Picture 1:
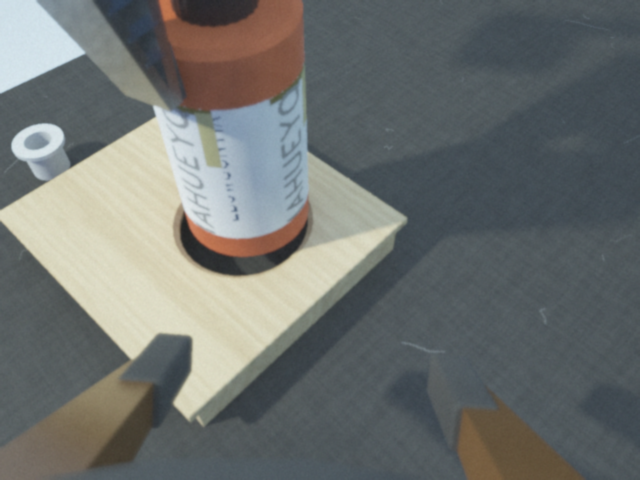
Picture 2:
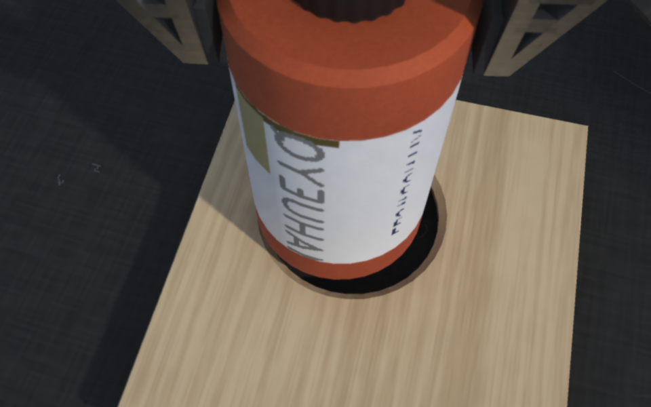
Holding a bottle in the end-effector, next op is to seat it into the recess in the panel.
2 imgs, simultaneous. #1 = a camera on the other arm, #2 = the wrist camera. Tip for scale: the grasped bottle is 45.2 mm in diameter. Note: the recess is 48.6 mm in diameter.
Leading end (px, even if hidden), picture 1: (248, 210)
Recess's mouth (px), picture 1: (243, 219)
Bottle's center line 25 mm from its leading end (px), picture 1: (241, 163)
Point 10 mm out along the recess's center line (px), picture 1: (240, 202)
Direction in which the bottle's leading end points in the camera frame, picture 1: [0.00, 0.60, 0.80]
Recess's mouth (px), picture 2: (351, 209)
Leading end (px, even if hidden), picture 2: (338, 205)
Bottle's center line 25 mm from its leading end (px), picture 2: (341, 157)
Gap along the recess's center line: 1.7 mm
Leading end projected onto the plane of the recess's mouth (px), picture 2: (338, 208)
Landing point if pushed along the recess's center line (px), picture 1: (249, 213)
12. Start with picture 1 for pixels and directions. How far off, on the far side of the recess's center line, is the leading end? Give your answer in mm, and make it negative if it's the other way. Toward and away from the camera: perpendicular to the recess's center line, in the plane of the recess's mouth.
2.6
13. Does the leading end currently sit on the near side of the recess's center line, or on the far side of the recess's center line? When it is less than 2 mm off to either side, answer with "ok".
Far side
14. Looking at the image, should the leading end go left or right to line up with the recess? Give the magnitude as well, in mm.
2.6 mm left
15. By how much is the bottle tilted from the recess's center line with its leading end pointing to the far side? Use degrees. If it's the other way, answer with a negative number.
0
